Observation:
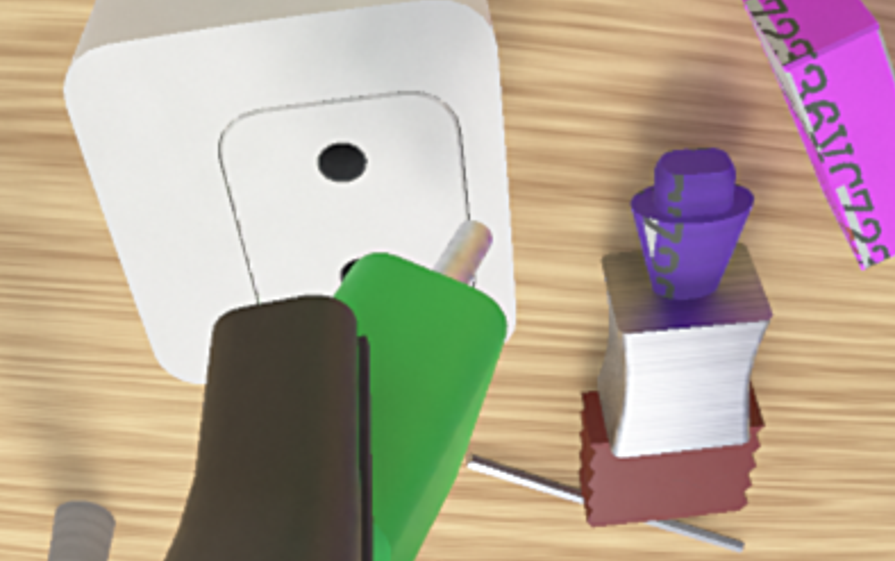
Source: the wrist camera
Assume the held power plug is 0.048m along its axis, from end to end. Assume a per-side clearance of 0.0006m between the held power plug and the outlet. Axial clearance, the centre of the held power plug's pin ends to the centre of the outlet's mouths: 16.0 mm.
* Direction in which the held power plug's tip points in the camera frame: [0.41, -0.61, 0.68]
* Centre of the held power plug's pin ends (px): [459, 292]
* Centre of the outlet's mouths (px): [352, 221]

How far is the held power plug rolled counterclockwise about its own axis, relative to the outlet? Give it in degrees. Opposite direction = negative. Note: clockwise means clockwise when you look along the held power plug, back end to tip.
-17

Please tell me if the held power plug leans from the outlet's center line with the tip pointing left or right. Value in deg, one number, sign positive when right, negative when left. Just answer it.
24

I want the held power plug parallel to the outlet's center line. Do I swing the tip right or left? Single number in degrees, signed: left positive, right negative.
24

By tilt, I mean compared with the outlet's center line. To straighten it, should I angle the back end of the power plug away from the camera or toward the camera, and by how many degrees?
Away from the camera, 3 degrees

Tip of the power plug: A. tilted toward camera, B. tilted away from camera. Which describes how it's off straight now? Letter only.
B

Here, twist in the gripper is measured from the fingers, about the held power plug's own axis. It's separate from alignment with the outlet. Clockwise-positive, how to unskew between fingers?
-21°

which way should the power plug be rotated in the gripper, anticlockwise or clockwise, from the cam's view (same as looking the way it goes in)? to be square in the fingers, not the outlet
anticlockwise

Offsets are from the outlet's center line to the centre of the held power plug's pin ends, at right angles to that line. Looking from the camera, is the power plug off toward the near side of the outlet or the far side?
Near side

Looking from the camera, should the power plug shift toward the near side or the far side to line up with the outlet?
Far side
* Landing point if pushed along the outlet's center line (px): [450, 210]
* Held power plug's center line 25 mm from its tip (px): [376, 434]

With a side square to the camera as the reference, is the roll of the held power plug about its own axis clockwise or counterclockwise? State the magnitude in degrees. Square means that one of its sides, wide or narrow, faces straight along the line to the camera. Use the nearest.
Counterclockwise, 10°
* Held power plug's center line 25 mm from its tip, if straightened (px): [476, 453]
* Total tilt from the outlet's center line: 24°
